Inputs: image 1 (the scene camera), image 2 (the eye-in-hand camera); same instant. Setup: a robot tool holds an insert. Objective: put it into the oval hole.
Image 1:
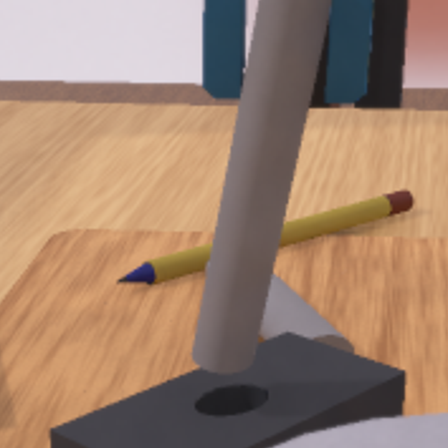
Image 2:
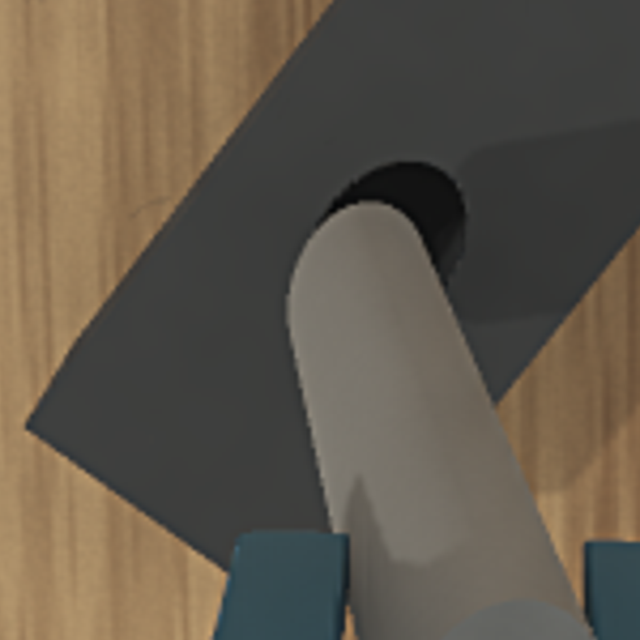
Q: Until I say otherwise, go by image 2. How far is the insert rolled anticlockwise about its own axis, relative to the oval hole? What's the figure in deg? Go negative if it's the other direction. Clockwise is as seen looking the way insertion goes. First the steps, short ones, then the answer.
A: Across its tip, its midline runs from (290, 286) to (426, 306)
Matched to the oval hole, that would run from (303, 259) to (414, 333)
So it's rolled about 25° anticlockwise
Answer: +25
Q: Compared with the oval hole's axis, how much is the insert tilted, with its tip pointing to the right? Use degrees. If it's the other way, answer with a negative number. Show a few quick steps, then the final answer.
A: Tip at (358, 296)
50 mm back along its center line: (440, 553)
If it were straight, that would be at (295, 548)
The difference has a component of 142.1 px to the right
At about 15.59 px/mm, that's 142.1 / 15.59 = 9.1 mm
Its back end leans asin(9.1 / 50) = 10° that way, so its tip points to the left
Answer: -10
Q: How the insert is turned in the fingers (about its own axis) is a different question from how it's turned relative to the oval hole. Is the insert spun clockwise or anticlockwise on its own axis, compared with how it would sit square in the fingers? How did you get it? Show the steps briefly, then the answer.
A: Across its tip, its midline runs from (290, 286) to (426, 306)
Square in the fingers, that would run from (289, 298) to (427, 294)
So it's rolled about 10° clockwise
Answer: Clockwise
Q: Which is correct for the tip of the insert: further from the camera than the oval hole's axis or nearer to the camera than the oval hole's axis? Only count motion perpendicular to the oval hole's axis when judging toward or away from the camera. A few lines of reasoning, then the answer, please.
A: Image 2: tip at (358, 296), oval hole at (386, 246)
Image 1: tip at (222, 356), oval hole at (232, 399)
Let g be the gap along the axis, d the offset away from image 2's camera, and s the offset to the right in image 2
s ≈ -1.4 mm
In image 2 it looks 4.7 mm out along the axis: 0.31 g + 0.95 d + 0.01 s = 4.7
In image 1 it looks 8.7 mm out along the axis: 0.91 g - 0.39 d - 0.14 s = 8.7
Solving: g = 10.1 mm, d = 1.7 mm
Answer: Further
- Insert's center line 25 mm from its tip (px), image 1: (247, 237)
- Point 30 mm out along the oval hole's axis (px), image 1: (232, 258)
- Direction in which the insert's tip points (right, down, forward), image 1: [-0.16, 0.84, 0.52]
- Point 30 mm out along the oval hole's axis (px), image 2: (360, 363)
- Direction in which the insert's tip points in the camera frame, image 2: [-0.14, -0.18, 0.97]
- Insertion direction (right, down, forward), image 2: [0.05, -0.17, 0.98]
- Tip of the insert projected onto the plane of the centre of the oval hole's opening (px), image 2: (367, 260)
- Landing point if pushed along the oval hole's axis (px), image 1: (222, 401)
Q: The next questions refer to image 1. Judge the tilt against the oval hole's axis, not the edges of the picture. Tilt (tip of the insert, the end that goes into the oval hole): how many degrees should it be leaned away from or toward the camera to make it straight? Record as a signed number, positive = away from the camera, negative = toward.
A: -2°
